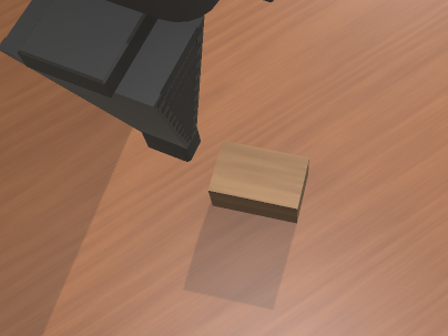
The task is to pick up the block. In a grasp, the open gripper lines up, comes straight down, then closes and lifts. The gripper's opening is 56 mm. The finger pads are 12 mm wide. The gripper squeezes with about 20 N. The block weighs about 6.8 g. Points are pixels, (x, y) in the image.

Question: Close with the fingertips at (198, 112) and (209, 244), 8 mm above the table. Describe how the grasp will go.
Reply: A finger catches its edge, and pushes it aside.
